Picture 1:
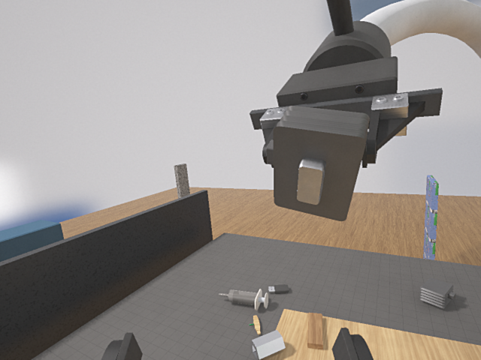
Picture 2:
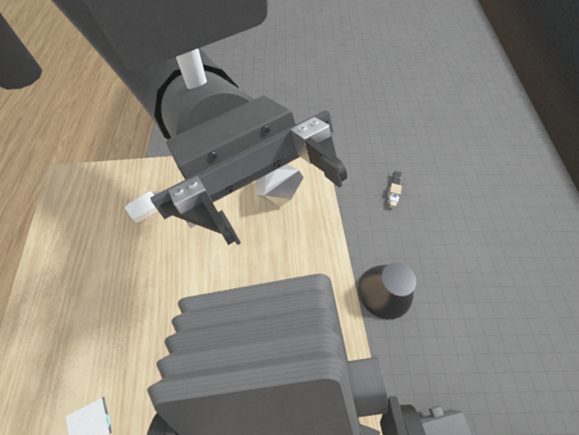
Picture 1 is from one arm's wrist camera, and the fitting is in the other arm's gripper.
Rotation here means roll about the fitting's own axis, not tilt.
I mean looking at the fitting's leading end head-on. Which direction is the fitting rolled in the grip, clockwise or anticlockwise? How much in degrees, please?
13° clockwise

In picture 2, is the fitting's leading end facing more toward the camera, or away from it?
Away

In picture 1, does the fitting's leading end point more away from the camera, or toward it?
Toward

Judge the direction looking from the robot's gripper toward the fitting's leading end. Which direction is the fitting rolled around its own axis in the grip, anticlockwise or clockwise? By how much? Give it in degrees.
13° anticlockwise

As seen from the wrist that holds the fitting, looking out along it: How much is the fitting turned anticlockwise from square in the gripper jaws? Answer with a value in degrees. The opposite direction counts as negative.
13

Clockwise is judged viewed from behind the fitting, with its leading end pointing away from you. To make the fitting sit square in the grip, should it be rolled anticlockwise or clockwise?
Clockwise
